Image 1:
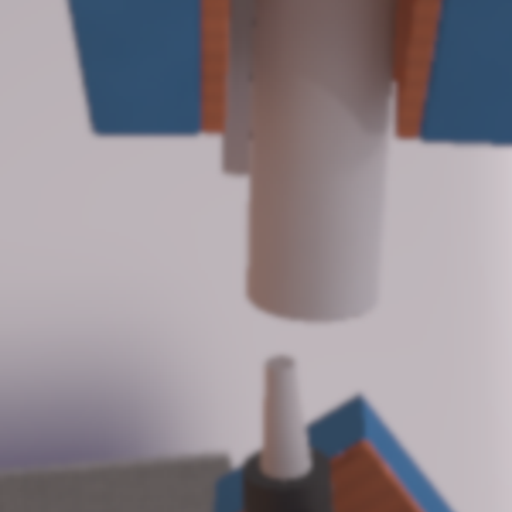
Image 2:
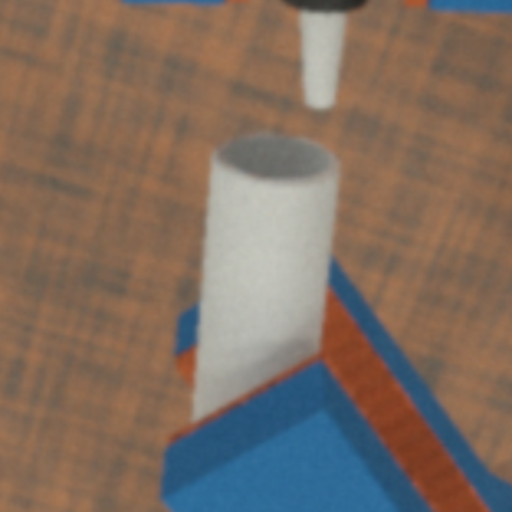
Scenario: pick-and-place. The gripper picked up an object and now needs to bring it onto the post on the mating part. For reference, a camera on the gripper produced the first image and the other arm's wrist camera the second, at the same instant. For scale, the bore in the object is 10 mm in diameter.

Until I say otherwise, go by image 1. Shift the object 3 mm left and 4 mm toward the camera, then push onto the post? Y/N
No. Swing the object's rear end 5 degrees left and 4 degrees toward the camera, pivoting on its leading end. Then make that move, and guide it straight on.
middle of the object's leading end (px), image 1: (312, 298)
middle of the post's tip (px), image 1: (280, 362)
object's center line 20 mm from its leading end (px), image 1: (322, 82)
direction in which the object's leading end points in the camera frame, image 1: [-0.05, 0.83, 0.55]
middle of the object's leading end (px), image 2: (276, 157)
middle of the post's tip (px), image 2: (319, 101)
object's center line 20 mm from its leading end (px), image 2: (258, 343)
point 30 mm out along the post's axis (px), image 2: (308, 366)
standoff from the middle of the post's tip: 4 mm
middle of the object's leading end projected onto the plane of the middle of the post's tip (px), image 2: (278, 115)
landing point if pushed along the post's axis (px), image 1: (314, 341)
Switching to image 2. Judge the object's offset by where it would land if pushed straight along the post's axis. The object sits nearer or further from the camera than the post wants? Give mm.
Nearer, 3 mm.
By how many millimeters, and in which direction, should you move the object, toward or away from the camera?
3 mm away from the camera
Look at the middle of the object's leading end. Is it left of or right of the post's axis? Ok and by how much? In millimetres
left, 4 mm
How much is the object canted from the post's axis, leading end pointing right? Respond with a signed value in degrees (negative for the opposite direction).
4
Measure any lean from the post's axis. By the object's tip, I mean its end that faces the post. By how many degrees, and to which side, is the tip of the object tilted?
4° to the right
